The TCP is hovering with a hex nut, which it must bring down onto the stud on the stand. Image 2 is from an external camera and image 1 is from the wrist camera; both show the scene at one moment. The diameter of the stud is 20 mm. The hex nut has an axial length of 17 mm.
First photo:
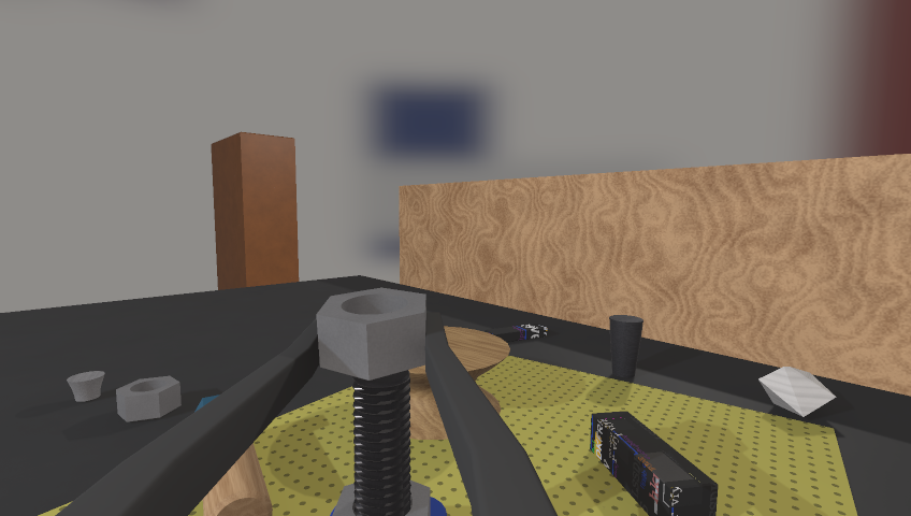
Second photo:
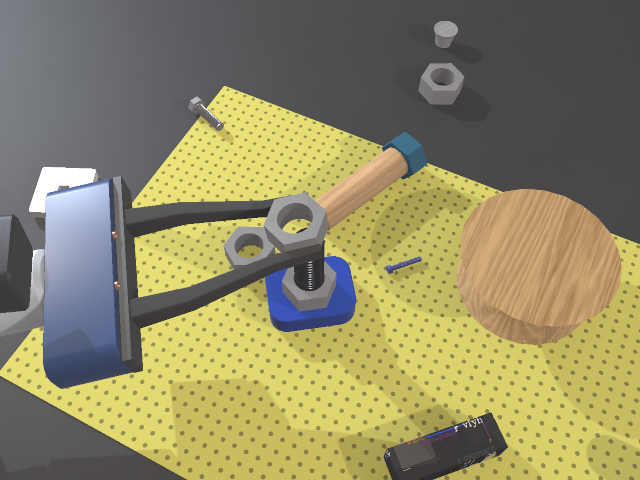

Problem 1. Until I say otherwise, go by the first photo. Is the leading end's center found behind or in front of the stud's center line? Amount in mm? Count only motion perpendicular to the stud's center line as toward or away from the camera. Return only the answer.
5.7 mm in front
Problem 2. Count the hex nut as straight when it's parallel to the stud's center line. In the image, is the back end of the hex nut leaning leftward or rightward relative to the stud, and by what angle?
Leftward, 2°
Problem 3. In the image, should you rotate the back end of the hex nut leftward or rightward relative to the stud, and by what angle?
Rightward, 2°
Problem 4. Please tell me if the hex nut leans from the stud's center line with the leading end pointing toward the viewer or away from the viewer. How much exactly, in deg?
6° away
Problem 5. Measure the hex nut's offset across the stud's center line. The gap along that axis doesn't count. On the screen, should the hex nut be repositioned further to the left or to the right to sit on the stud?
It should be repositioned further to the right.
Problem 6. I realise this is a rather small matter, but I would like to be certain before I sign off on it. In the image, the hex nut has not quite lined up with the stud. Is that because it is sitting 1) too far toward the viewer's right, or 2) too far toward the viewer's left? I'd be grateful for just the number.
2
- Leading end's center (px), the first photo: (377, 353)
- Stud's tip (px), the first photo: (381, 372)
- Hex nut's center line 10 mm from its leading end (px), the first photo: (375, 324)
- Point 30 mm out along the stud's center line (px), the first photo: (380, 285)
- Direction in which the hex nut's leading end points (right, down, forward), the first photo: [0.01, 0.98, 0.21]
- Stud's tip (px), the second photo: (308, 240)
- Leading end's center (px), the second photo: (298, 233)
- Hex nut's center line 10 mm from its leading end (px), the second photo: (296, 224)
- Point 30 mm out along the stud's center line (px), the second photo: (307, 212)
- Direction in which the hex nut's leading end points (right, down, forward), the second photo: [0.11, 0.51, 0.85]
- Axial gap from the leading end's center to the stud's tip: 8.6 mm
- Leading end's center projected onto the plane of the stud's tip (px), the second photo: (298, 241)
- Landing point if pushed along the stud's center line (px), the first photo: (377, 379)
